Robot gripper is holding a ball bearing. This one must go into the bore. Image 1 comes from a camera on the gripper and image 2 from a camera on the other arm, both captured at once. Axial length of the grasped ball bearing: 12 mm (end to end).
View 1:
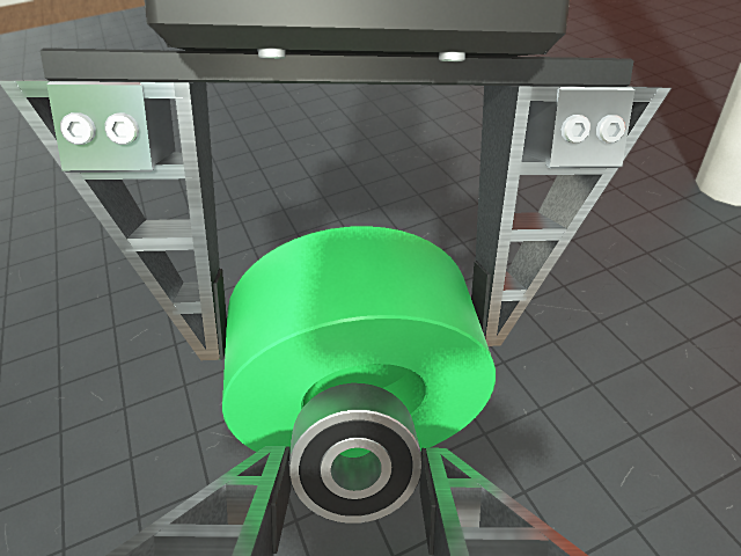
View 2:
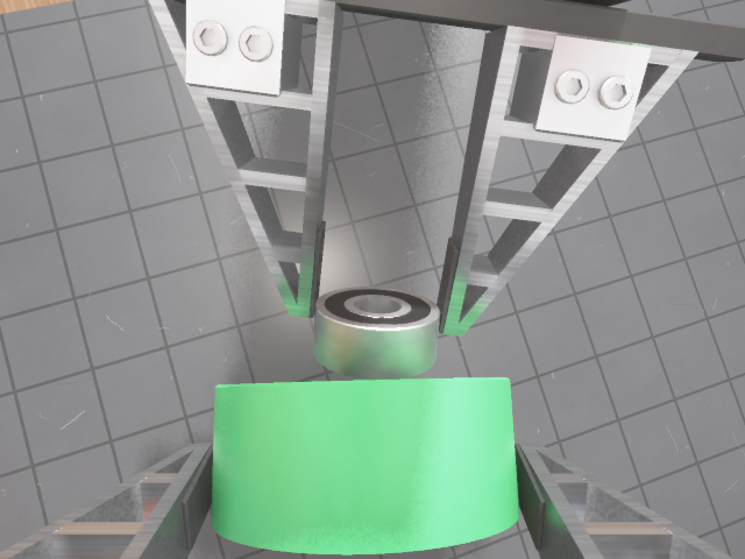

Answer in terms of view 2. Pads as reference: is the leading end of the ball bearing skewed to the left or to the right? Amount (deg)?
Right, 4 deg

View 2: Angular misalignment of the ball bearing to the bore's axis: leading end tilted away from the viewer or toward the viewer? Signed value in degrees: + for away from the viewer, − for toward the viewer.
28

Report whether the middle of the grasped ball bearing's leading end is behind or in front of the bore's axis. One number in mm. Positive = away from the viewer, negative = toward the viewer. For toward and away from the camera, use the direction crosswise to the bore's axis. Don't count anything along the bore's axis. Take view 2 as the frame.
4.1

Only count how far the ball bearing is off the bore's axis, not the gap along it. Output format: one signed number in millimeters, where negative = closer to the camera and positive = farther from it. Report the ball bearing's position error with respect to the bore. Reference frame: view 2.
4.1
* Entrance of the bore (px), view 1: (365, 401)
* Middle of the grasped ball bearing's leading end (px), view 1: (353, 437)
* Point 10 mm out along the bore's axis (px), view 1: (371, 440)
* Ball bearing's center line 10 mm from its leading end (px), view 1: (355, 465)
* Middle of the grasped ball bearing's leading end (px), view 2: (374, 352)
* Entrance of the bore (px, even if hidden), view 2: (360, 381)
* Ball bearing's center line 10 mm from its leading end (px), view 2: (377, 311)
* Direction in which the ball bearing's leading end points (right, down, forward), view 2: [-0.06, 0.96, 0.29]
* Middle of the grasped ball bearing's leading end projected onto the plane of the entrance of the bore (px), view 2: (375, 381)
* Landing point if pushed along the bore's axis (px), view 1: (350, 412)
